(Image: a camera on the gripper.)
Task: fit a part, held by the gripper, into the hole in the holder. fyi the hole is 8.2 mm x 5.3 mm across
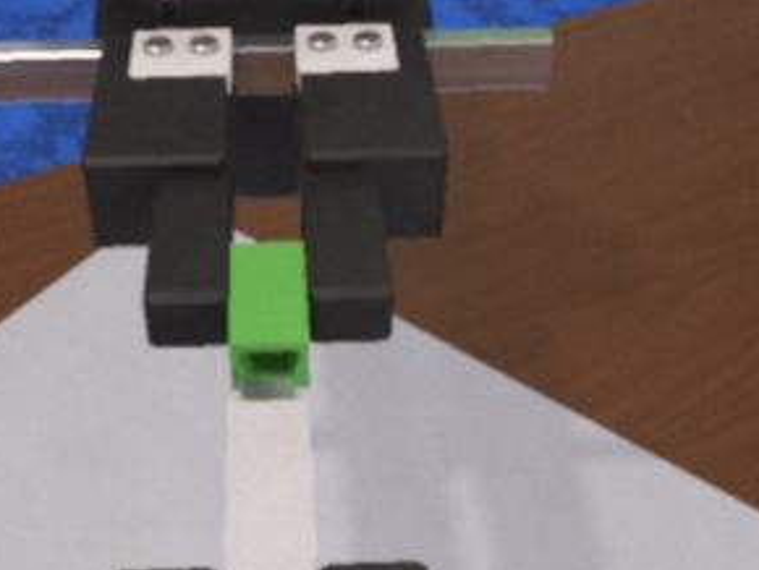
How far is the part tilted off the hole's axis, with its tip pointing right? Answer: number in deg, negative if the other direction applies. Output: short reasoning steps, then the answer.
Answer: Tip at (268,390)
30 mm back along its center line: (271,561)
If it were straight, that would be at (271,560)
The difference has a component of 0.2 px right
At about 8.75 px/mm, that's 0.2 / 8.75 = 0.0 mm
Its tail end leans asin(0.0 / 30) = 0° that way
Answer: 0
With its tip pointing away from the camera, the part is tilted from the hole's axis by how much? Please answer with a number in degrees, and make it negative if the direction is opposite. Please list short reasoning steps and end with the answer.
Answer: Tip at (268,390)
30 mm back along its center line: (271,561)
If it were straight, that would be at (271,560)
The difference has a component of 0.5 px farther from the camera
At about 5.79 px/mm, that's 0.5 / 5.79 = 0.1 mm
Its tail end leans asin(0.1 / 30) = 0° that way
Answer: 0
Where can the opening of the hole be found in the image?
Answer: (269,367)
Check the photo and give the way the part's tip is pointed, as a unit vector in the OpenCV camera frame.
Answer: [-0.03, -0.71, 0.70]
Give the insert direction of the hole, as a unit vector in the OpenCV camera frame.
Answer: [-0.03, -0.71, 0.70]
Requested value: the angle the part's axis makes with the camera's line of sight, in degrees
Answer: 41
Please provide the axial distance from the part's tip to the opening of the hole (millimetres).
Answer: 4.7
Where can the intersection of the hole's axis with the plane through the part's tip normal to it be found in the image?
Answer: (270,389)
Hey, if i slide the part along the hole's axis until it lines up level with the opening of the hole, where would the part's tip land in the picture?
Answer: (267,367)
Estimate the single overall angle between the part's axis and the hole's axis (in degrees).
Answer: 0
